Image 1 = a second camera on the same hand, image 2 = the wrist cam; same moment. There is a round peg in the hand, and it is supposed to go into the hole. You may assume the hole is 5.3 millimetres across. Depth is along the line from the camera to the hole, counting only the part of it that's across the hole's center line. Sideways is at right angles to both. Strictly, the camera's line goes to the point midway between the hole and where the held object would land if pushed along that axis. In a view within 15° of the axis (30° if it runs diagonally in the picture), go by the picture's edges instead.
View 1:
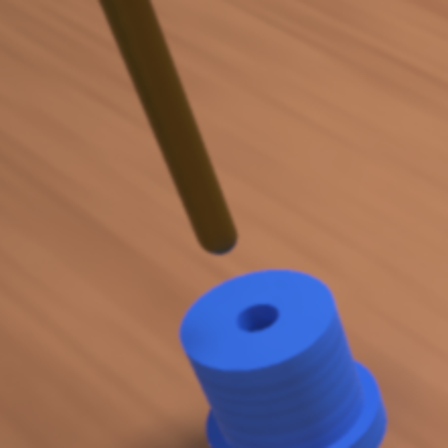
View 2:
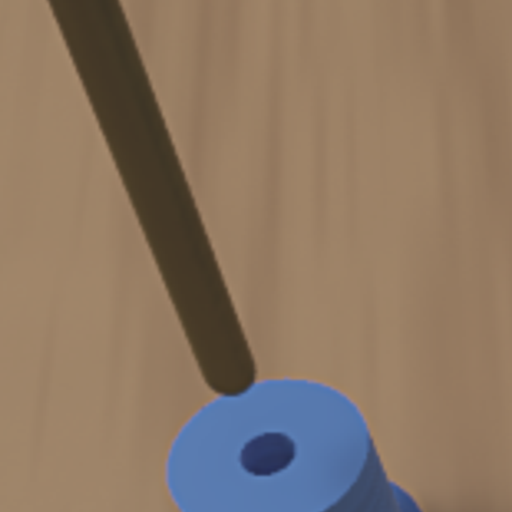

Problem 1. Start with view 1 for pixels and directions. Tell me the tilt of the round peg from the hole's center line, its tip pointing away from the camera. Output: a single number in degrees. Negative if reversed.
5
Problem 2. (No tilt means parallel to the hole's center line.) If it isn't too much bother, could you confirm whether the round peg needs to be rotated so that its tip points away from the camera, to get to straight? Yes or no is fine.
No
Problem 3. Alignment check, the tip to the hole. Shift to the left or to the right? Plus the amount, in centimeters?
0.09 cm right
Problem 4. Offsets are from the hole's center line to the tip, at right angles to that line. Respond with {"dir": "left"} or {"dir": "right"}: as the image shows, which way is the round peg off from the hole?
{"dir": "left"}
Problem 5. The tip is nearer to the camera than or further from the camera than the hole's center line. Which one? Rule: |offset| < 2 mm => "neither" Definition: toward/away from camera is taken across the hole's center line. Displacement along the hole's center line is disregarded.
neither
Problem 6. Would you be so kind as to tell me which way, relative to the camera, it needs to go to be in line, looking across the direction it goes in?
Toward the camera
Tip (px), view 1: (222, 249)
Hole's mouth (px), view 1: (257, 317)
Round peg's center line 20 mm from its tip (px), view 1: (167, 108)
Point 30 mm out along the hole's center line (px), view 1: (174, 103)
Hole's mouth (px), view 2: (268, 453)
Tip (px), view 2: (236, 389)
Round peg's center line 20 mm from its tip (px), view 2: (162, 201)
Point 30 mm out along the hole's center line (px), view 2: (148, 209)
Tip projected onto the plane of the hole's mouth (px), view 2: (272, 463)
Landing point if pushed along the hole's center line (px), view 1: (248, 315)
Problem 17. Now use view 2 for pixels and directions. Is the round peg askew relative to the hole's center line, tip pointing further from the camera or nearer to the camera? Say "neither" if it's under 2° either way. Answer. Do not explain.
Nearer
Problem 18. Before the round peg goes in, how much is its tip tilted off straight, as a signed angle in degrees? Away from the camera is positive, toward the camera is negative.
-4°
